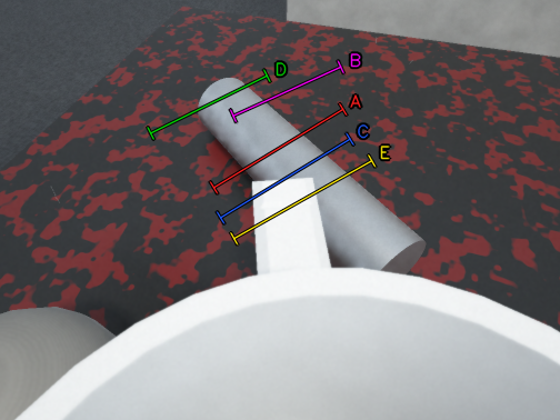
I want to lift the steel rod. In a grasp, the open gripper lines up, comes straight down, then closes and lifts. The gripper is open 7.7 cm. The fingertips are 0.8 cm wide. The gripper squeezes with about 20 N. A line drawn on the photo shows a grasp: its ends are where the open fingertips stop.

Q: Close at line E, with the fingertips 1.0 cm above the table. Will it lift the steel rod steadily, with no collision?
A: Yes
